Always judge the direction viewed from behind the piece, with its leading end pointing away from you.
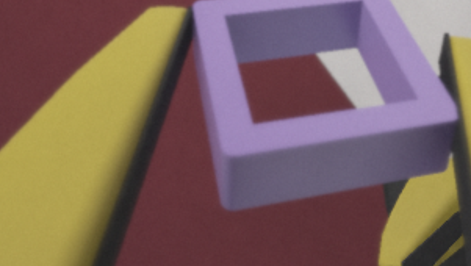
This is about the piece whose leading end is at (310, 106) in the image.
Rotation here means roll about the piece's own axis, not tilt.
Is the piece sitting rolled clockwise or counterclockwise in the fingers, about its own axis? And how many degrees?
Counterclockwise, 19 degrees

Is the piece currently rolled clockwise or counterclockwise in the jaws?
Counterclockwise

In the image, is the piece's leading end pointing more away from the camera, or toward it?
Away
